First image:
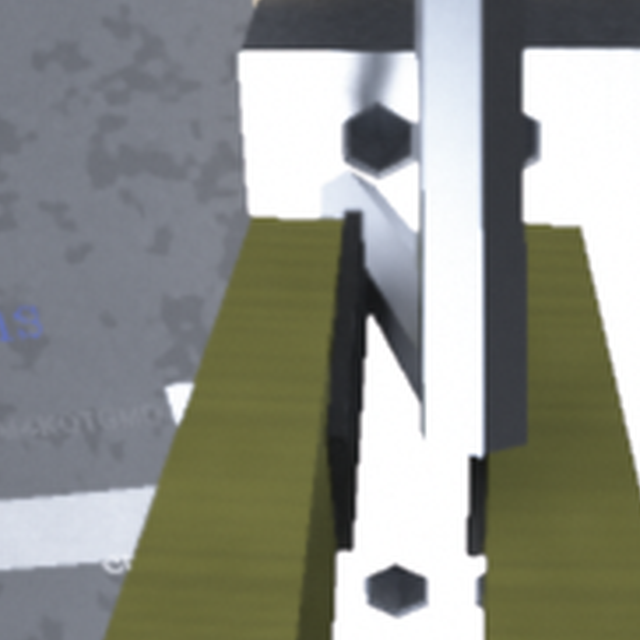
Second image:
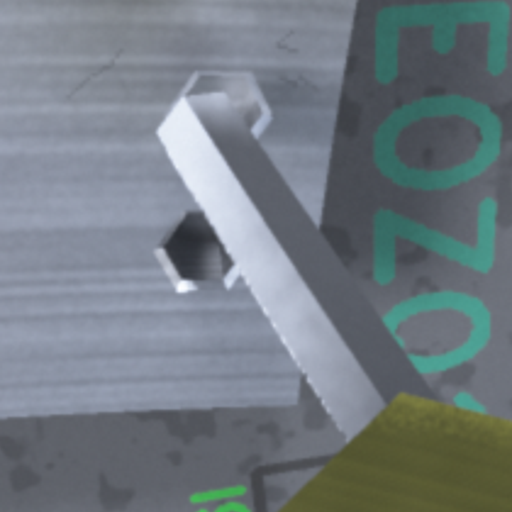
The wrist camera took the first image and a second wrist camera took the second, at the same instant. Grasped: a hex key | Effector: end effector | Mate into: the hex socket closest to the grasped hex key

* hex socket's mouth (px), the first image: (378, 142)
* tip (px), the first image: (346, 200)
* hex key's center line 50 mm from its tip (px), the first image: (415, 300)
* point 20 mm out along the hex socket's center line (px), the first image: (365, 239)
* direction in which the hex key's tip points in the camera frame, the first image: [-0.16, -0.01, 0.99]
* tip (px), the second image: (195, 123)
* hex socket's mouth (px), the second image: (218, 116)
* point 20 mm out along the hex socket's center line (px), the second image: (235, 231)
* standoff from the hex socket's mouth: 8 mm
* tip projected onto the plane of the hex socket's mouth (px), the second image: (192, 84)
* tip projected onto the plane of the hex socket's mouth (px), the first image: (352, 164)

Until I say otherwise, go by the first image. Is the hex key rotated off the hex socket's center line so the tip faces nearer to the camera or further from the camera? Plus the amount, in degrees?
further, 20°

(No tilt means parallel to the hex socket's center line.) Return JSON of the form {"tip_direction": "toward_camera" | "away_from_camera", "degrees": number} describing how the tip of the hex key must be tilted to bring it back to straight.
{"tip_direction": "toward_camera", "degrees": 20}

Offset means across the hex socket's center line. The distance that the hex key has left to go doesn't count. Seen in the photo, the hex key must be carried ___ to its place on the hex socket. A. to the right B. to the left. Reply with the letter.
A

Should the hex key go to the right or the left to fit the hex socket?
It should go to the right.

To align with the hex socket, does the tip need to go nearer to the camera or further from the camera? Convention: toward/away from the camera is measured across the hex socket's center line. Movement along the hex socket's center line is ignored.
nearer

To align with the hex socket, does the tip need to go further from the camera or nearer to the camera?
nearer

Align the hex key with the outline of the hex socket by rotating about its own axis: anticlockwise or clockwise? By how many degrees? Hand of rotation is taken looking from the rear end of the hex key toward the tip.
anticlockwise, 2°

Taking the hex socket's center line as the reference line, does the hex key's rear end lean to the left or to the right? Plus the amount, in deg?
right, 7°

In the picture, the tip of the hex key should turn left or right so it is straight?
right

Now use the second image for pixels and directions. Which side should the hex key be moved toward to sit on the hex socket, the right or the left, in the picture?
right

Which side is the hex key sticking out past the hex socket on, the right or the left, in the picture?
left
